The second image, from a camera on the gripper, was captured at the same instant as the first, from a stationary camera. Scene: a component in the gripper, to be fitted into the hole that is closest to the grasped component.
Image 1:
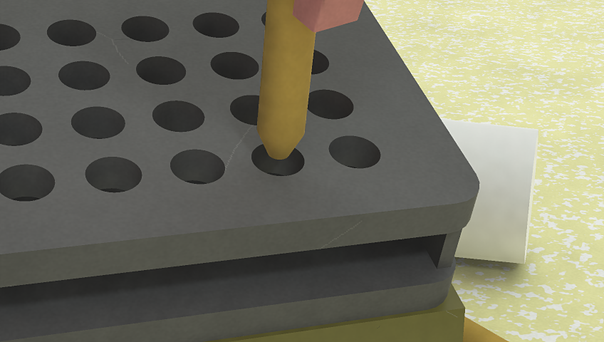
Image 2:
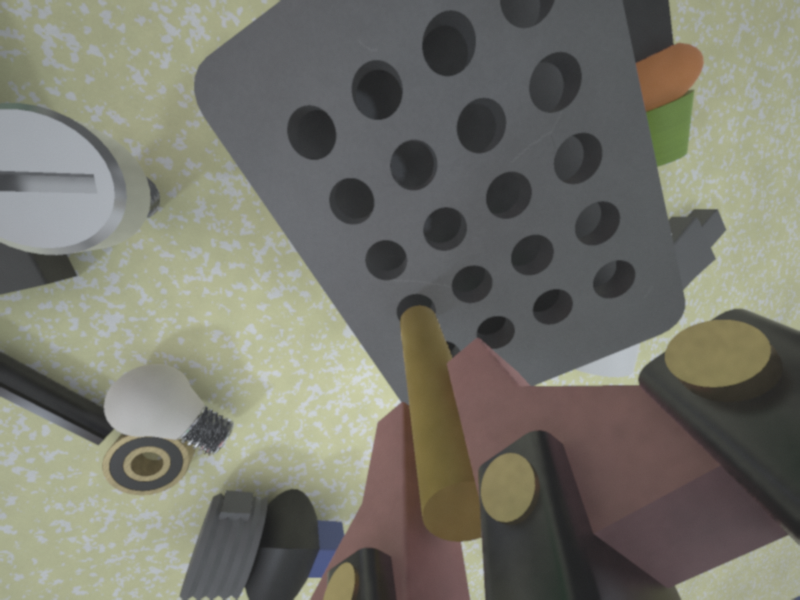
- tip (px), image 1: (278, 153)
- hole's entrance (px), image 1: (277, 158)
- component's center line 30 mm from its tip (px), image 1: (293, 3)
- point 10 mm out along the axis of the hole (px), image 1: (284, 114)
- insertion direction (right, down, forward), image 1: [-0.13, 0.77, 0.62]
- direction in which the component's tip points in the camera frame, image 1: [-0.09, 0.81, 0.58]
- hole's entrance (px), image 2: (416, 311)
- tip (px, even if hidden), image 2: (416, 313)
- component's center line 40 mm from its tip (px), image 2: (448, 444)
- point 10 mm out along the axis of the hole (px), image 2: (418, 332)
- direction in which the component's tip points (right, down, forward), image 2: [-0.04, -0.35, 0.94]
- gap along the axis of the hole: 1.3 mm
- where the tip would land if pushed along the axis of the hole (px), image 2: (416, 311)
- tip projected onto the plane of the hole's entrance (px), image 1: (277, 158)

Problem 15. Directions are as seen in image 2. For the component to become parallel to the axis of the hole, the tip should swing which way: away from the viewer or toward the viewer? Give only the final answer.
toward

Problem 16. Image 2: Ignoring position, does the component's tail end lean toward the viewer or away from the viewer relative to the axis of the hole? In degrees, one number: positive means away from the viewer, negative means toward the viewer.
-3

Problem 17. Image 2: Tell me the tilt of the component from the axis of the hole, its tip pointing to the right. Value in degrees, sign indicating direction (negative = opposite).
-3

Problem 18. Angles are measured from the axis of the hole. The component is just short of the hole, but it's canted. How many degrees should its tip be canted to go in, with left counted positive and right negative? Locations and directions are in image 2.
-3°
